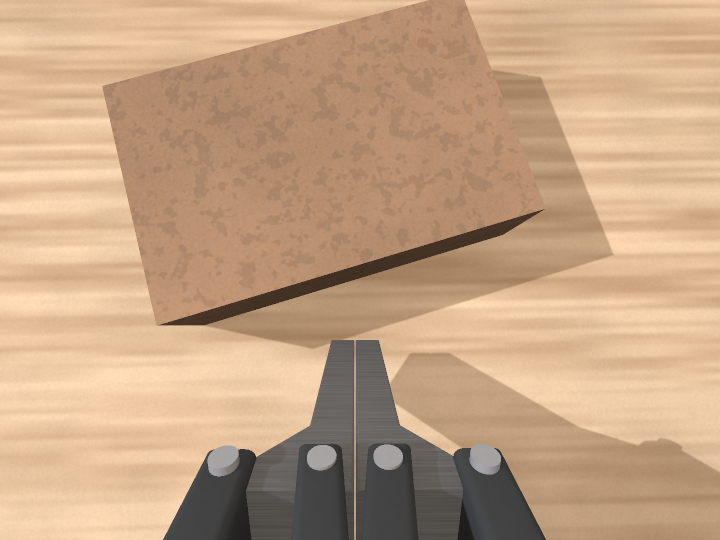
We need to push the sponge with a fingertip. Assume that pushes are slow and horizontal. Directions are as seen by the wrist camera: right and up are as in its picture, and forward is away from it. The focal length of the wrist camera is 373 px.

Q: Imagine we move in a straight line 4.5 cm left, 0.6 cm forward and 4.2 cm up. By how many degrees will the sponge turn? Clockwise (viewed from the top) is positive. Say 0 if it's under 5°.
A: 32

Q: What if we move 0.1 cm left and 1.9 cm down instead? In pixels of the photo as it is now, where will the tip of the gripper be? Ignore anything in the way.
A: (350, 435)

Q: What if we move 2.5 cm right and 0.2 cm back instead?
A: (449, 368)

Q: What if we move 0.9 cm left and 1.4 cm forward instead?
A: (327, 354)

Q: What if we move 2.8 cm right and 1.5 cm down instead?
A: (458, 422)
